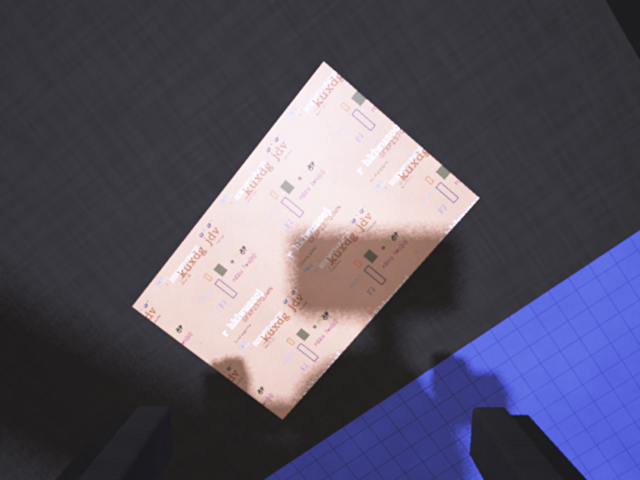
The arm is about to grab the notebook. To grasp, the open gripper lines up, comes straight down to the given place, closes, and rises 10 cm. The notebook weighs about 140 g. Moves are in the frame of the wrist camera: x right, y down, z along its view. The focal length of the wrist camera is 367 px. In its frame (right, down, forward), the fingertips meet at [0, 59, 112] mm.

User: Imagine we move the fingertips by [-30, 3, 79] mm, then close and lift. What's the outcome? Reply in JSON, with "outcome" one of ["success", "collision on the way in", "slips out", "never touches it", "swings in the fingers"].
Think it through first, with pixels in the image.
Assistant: Open fingertips: [174, 358] and [349, 358]
Their height above the table: 7 mm
Way in: clear.
The fingers overlap it by 5 mm from their tips.
They meet a corner or a slope.
That's too steep for friction to hold.
Answer: {"outcome": "slips out"}
